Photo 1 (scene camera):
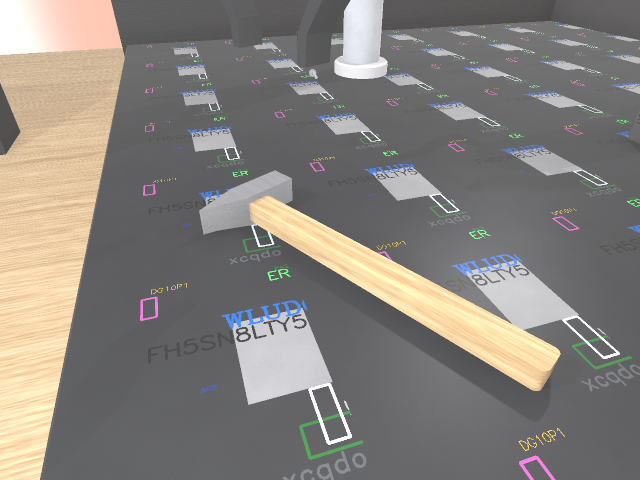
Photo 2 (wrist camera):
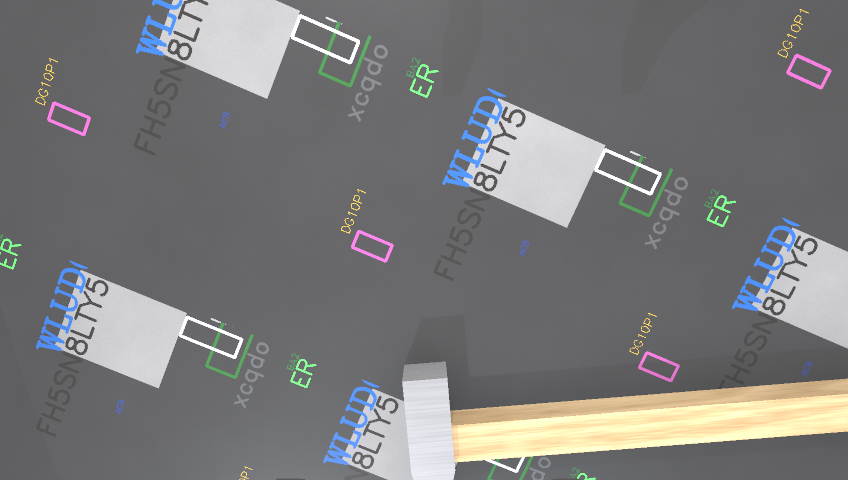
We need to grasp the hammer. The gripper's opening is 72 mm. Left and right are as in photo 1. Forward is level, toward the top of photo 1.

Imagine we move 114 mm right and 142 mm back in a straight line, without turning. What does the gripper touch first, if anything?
Nothing
